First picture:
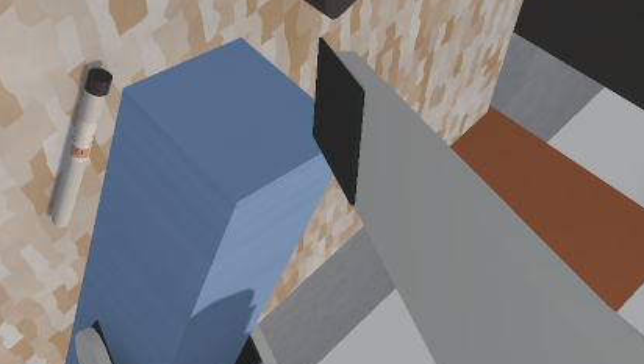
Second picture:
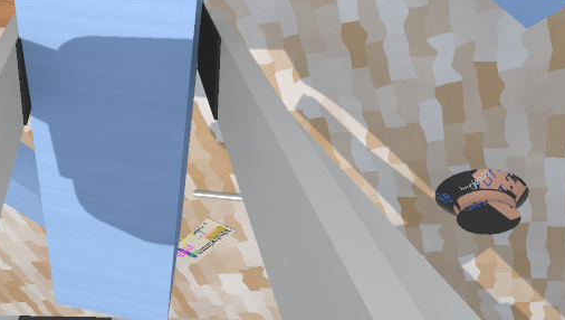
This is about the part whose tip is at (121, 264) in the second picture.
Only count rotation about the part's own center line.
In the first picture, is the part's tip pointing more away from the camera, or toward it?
toward
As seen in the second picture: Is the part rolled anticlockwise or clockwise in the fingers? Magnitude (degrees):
clockwise, 13°
